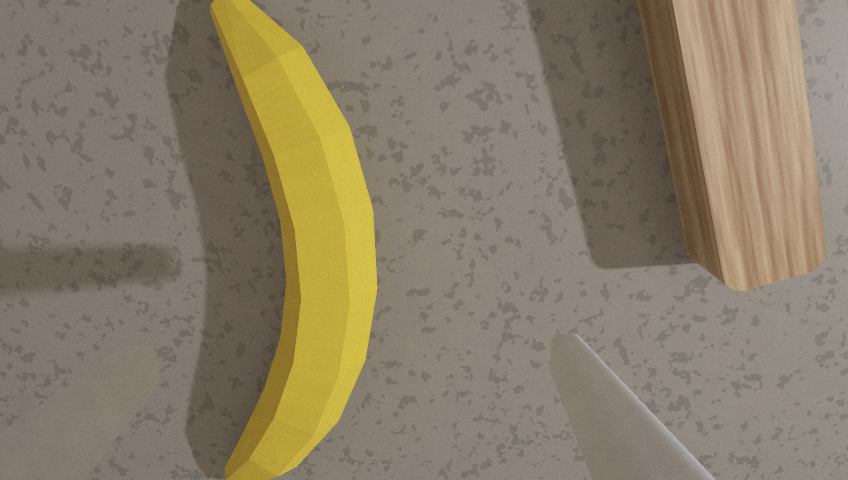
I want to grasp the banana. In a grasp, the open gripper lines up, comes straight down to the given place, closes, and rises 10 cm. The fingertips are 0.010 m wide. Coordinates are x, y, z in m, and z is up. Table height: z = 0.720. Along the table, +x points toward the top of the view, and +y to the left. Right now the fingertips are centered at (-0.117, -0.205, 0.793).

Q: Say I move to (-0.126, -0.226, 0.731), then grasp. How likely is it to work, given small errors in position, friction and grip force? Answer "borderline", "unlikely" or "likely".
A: unlikely

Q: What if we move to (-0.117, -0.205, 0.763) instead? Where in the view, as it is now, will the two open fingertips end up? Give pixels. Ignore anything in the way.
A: (209, 303) and (525, 295)

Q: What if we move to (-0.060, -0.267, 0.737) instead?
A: (453, 65) and (754, 56)

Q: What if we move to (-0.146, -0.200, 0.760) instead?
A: (206, 397) and (499, 389)

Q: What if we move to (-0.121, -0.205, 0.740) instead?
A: (239, 285) and (511, 278)
